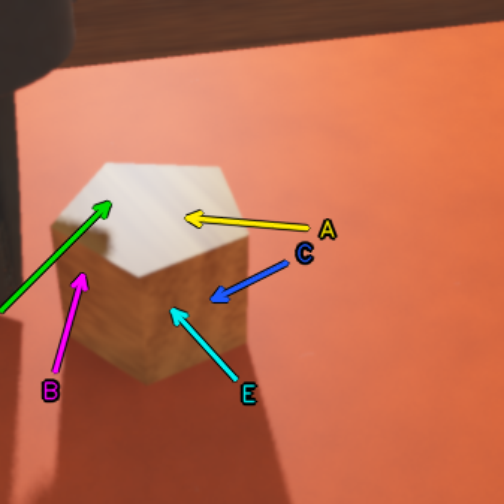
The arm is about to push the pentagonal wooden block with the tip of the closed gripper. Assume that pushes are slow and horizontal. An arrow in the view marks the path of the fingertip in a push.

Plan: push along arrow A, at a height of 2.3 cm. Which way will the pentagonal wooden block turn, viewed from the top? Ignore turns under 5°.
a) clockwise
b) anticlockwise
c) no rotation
b
